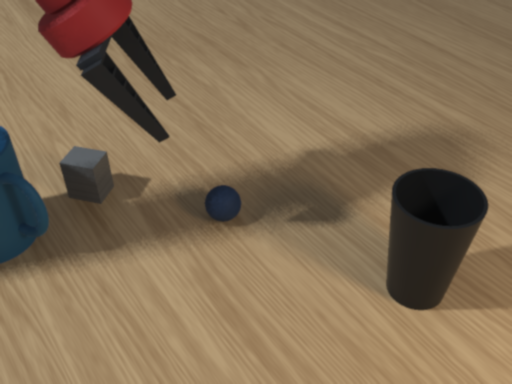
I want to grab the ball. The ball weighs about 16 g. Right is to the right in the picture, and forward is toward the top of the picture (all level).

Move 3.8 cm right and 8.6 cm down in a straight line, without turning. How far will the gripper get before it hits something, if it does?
All the way
